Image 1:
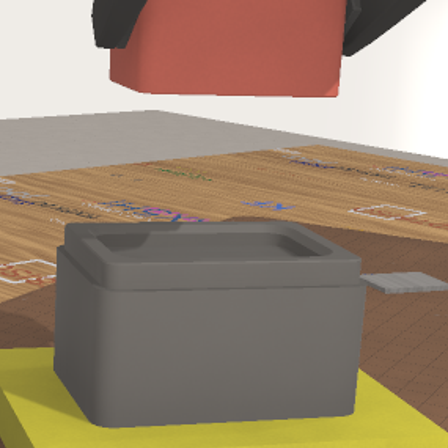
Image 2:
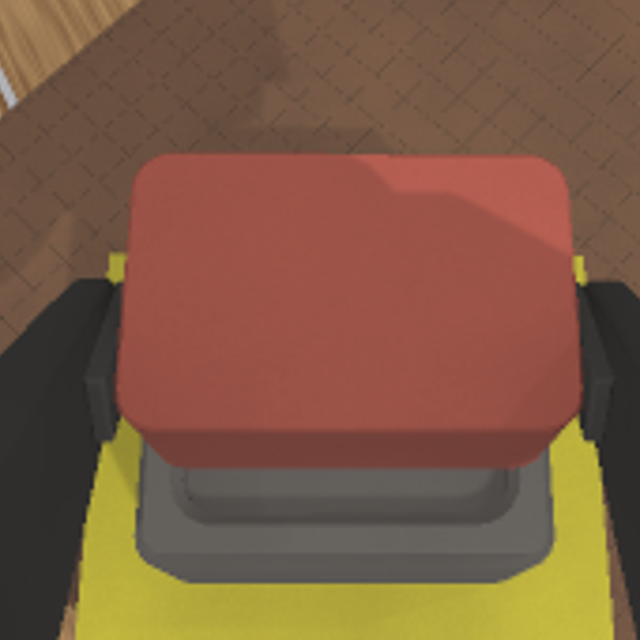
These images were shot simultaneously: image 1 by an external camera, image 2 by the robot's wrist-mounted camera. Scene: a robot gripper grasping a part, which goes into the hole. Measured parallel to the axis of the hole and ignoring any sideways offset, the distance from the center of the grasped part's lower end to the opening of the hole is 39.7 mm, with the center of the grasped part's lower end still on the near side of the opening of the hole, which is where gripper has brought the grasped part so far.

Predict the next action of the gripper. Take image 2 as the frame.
It's lined up and straight, so slide it straight in.
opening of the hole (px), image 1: x=208, y=240
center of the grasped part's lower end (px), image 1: x=222, y=88
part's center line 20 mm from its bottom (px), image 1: x=227, y=7
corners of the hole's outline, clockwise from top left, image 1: x=90, y=226, x=281, y=225, x=332, y=254, x=125, y=257
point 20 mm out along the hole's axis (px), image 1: x=213, y=165
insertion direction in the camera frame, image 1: [-0.05, 0.95, 0.30]
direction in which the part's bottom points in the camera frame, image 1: [-0.05, 0.95, 0.30]
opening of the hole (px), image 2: x=346, y=404
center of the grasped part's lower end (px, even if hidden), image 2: x=350, y=343
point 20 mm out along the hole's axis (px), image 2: x=345, y=375
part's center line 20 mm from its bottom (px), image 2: x=350, y=296
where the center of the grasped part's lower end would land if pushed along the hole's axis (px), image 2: x=350, y=408
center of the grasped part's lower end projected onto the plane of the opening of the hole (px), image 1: x=212, y=240
